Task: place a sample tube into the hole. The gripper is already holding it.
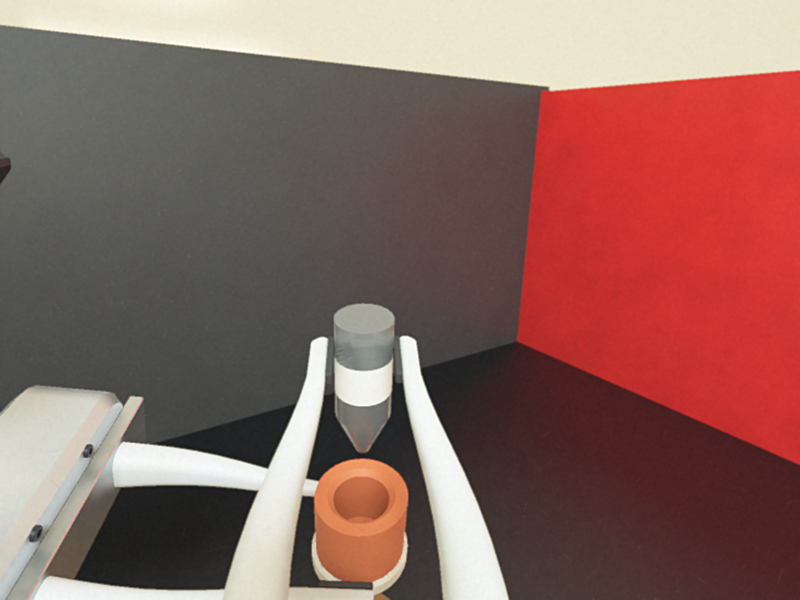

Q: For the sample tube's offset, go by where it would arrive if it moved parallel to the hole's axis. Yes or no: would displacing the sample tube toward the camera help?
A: Yes
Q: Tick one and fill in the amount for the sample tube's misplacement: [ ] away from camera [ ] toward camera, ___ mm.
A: Away from camera, 12.6 mm
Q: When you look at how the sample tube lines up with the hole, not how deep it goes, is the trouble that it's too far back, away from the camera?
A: Yes
